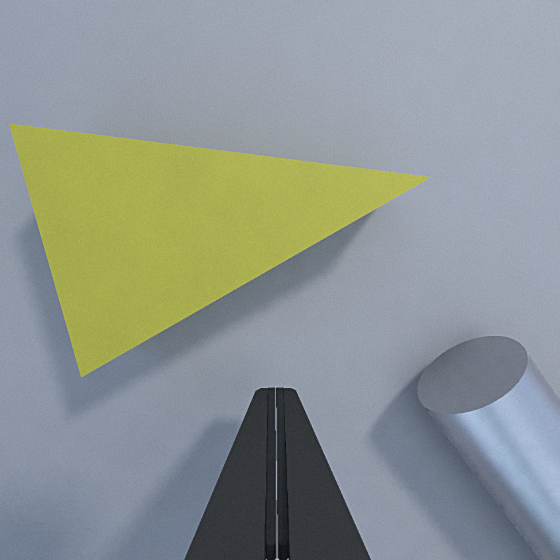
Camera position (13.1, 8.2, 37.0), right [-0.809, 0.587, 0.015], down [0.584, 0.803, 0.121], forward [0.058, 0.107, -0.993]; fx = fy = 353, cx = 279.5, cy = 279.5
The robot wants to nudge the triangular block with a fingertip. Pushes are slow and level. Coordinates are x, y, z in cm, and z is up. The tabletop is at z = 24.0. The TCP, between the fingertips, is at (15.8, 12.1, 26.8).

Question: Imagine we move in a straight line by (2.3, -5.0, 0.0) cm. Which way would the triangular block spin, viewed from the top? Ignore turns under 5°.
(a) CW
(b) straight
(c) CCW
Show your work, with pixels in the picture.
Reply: The push goes from (275, 394) to (111, 306).
In the picture, it goes mostly left.
The center of mass is at (190, 231). Projected to the push's height, it's at (182, 230).
The push's line passes below the center of mass.
Pushing left, below the center of mass, turns it clockwise.
Answer: a

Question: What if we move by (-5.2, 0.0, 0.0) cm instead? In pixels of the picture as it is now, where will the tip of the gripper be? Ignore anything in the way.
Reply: (417, 295)

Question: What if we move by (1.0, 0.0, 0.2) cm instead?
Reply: (247, 417)

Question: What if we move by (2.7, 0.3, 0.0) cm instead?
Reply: (209, 452)
